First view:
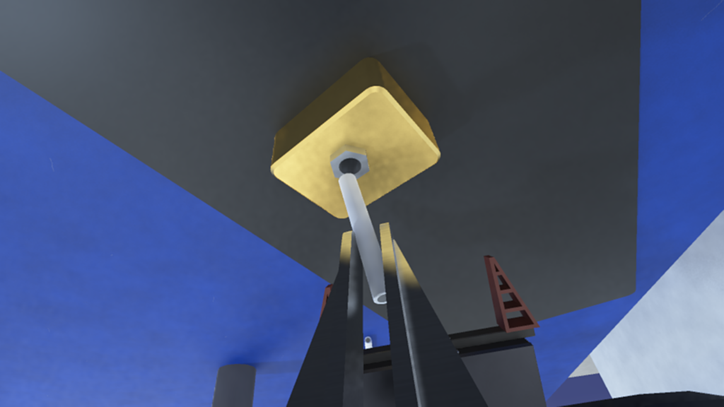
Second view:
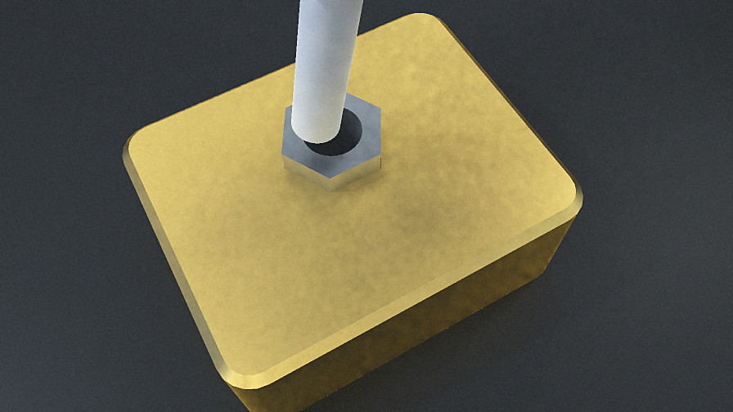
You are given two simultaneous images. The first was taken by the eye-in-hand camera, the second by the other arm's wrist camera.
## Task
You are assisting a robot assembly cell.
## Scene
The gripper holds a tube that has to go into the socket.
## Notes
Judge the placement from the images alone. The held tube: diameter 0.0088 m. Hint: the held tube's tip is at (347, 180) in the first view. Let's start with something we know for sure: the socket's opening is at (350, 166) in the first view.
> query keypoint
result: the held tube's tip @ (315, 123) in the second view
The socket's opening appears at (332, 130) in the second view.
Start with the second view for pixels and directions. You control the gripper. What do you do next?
Swing the tube's back end 9 degrees left, pivoting on its tip. Shift the tube 2.8 mm right and 2.5 mm to the far side. Then guide it straight in.
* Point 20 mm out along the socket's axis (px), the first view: (352, 195)
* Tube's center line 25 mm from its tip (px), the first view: (358, 215)
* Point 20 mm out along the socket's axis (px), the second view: (324, 58)
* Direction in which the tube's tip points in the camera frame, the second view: [-0.15, 0.49, 0.86]
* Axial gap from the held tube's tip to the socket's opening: 6.3 mm
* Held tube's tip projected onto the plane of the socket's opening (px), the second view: (318, 143)
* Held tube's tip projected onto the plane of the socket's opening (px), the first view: (346, 171)
